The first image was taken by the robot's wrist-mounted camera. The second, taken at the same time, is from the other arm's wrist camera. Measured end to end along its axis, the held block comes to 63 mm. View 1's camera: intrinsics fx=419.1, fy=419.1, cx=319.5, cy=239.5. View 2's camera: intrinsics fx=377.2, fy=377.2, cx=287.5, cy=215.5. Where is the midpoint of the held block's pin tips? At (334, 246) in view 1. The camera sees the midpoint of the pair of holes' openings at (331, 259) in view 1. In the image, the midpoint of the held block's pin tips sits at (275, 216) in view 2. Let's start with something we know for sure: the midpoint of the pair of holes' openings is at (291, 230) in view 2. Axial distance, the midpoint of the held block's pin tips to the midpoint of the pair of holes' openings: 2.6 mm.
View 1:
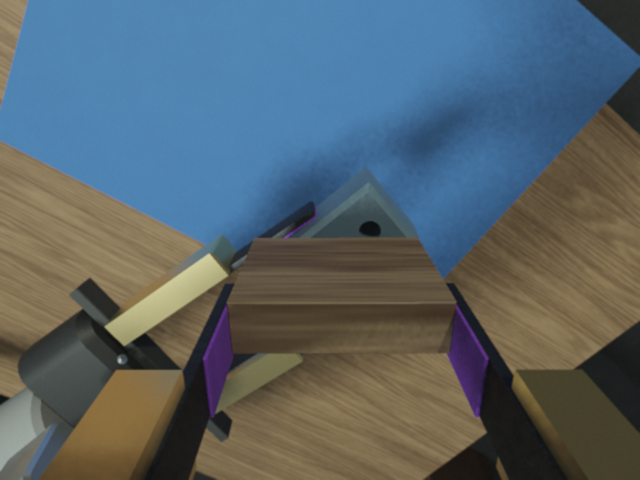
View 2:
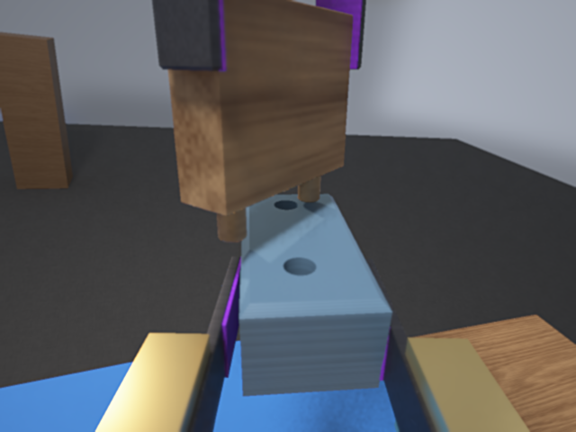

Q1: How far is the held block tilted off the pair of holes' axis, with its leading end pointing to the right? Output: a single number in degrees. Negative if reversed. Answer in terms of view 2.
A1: +1
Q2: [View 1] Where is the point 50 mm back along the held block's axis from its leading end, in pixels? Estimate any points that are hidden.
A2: (339, 306)
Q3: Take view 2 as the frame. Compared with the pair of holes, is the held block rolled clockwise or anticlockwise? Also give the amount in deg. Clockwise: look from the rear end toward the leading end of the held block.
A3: clockwise, 41 degrees
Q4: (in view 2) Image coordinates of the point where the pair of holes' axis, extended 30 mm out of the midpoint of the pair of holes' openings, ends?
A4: (294, 139)
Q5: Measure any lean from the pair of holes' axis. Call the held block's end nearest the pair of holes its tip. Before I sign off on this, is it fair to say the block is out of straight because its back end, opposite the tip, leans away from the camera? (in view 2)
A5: Yes
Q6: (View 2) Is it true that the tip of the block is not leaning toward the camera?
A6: No
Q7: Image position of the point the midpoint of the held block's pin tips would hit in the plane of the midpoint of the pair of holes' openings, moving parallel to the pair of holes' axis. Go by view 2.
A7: (275, 222)
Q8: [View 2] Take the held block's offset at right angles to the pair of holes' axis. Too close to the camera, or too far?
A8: Too far.
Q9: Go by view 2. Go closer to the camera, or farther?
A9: Closer.
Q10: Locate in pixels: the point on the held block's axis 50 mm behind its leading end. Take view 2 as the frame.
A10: (275, 54)
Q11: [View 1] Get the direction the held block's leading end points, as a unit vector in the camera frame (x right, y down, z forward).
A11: [0.01, -0.36, 0.93]
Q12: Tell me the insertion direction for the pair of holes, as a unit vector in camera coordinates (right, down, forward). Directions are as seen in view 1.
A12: [0.05, -0.40, 0.91]
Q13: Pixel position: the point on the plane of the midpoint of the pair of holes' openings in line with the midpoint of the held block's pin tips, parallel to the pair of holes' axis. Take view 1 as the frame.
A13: (335, 243)
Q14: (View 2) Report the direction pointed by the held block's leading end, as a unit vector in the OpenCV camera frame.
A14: [-0.01, 0.93, 0.37]
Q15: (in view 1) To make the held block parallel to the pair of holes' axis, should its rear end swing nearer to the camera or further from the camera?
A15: further
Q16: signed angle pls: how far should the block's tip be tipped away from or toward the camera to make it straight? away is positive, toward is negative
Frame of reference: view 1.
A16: -3°
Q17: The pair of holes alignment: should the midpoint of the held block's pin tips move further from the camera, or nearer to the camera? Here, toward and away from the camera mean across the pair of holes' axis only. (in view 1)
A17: further
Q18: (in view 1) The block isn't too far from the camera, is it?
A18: No, it isn't.
